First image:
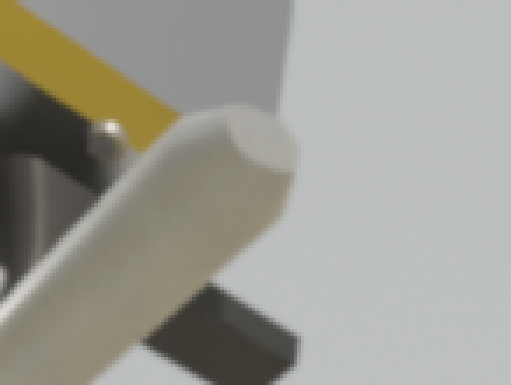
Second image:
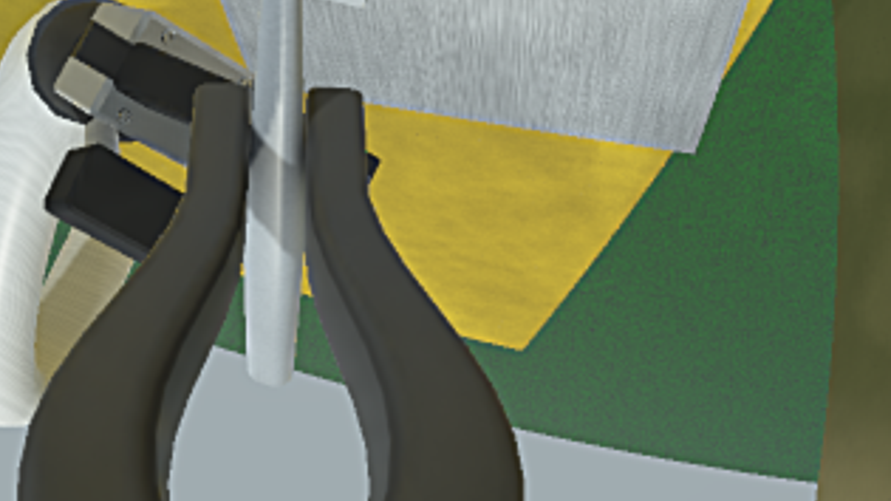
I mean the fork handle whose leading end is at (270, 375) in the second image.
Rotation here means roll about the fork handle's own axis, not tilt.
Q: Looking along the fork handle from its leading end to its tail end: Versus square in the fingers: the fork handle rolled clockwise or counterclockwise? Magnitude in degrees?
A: counterclockwise, 17°
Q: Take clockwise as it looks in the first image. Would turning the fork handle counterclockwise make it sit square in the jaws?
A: no
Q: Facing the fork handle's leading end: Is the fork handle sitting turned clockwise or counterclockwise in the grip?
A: counterclockwise
